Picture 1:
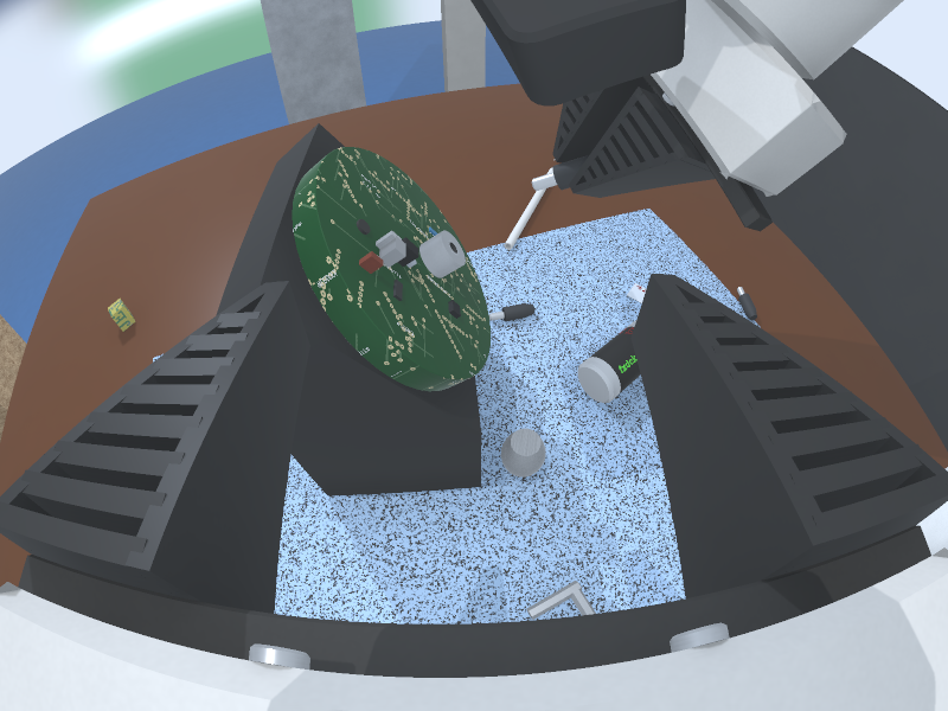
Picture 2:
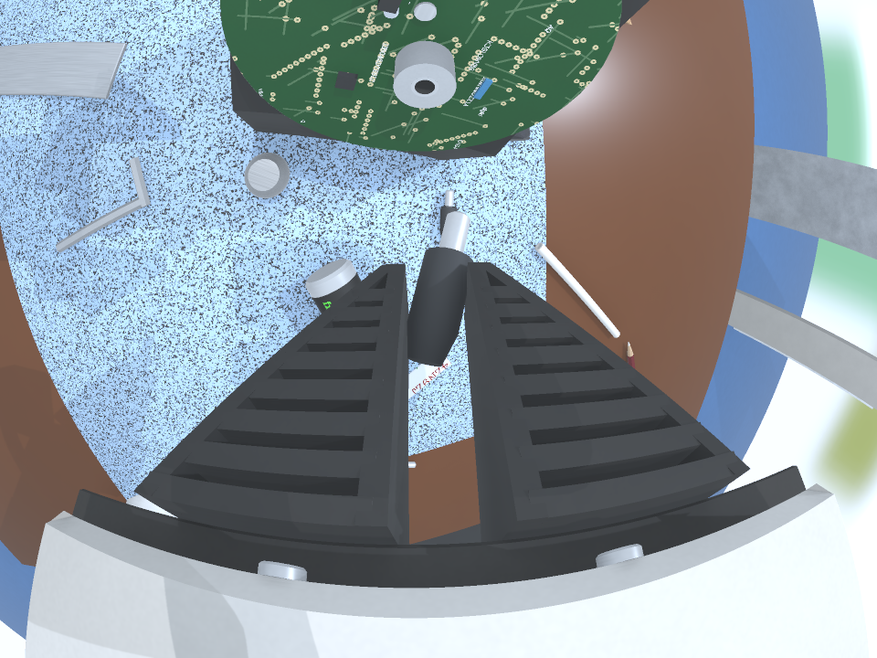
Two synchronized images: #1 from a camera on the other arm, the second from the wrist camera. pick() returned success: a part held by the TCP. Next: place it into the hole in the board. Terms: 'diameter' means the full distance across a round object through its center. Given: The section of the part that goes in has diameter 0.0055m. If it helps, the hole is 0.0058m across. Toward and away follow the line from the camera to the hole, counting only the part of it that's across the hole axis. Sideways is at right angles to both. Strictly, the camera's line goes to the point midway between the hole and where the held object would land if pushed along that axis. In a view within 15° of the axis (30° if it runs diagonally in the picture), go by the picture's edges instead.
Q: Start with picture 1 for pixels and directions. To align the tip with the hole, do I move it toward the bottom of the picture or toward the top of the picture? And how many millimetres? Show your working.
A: Tip at (533, 185), hole at (453, 247)
Gap along the axis ≈ 43.7 mm
Pushed straight in, it lands at (450, 234)
Its miss has a component of 12.8 px toward the top of the picture
Scale that way ≈ 2.24 px/mm
Offset = 12.8 / 2.24 = 5.7 mm
Answer: down, 5.7 mm

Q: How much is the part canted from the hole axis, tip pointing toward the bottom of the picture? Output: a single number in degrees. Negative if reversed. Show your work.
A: Tip at (533, 185)
10 mm back along its center line: (555, 178)
If it were straight, that would be at (554, 173)
The difference has a component of 4.9 px toward the bottom of the picture
At about 2.4 px/mm, that's 4.9 / 2.4 = 2.0 mm
Its tail end leans asin(2.0 / 10) = 12° that way, so its tip points toward the top of the picture
Answer: -12

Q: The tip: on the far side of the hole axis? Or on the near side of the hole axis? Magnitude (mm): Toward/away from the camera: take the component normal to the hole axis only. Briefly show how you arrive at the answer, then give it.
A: Picture 1: tip at (533, 185), hole at (453, 247)
Picture 2: tip at (459, 215), hole at (424, 87)
Let g be the gap along the axis, d the offset away from picture 1's camera, and s the offset downward in picture 1
s ≈ -5.7 mm
In picture 1 it looks 42.5 mm out along the axis: 0.94 g + 0.35 d + 0.01 s = 42.5
In picture 2 it looks 7.4 mm across the axis (right is positive): 0.56 d - 0.83 s = 7.4
Solving: g = 43.5 mm, d = 4.8 mm
Answer: far side, 4.8 mm

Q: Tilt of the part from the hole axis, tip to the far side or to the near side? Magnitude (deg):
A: far side, 8 degrees
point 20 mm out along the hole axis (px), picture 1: (491, 225)
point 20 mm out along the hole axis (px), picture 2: (425, 136)
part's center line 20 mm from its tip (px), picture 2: (439, 297)
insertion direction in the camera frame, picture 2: [-0.03, -0.98, 0.21]
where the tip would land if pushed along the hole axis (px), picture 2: (450, 88)
